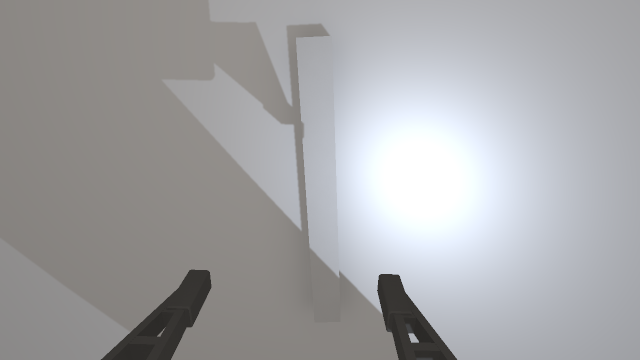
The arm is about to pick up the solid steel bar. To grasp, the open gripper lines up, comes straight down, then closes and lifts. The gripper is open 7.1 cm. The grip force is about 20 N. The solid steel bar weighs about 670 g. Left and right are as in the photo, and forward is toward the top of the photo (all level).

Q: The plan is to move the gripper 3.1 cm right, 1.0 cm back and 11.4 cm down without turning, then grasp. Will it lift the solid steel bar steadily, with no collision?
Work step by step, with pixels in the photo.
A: Open fingertips: (300, 195) and (393, 197)
Their height above the table: 0.9 cm
Way in: clear.
The fingers overlap it by 0.8 cm from their tips.
Width at the pads: 2.2 cm
Once gripped, the pads press on it head-on.
Weight: about 670 g
Center of mass: (321, 197), 0.2 cm horizontally from the middle of where it's gripped
The pads can hold that.
Answer: Yes

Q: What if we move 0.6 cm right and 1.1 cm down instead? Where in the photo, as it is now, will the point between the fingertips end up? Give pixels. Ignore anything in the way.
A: (310, 265)

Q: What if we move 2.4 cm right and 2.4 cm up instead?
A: (357, 323)
